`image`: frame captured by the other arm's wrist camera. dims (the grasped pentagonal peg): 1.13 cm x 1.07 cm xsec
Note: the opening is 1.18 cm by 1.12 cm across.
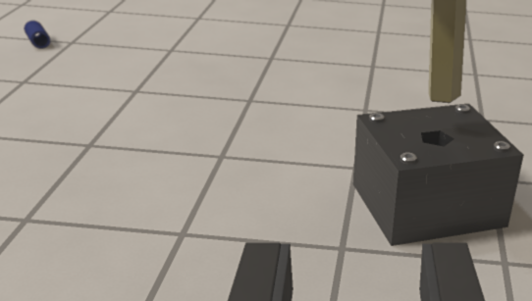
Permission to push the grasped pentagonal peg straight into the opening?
Not yet. Tilt the grasped pentagonal peg's tail end 5 degrees right and 3 degrees closer to the camera, pivoting on its tip. Move the grasped pentagonal peg 1 mm left and 7 mm closer to the camera. Then push it straight in.
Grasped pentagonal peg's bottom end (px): (443, 98)
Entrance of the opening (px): (436, 138)
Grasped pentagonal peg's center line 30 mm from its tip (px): (447, 6)
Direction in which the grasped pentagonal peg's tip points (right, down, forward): [0.03, 0.85, 0.53]
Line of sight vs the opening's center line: 63 degrees
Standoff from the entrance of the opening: 12 mm
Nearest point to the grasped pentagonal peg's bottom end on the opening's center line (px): (440, 106)
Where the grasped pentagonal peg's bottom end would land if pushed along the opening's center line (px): (439, 129)
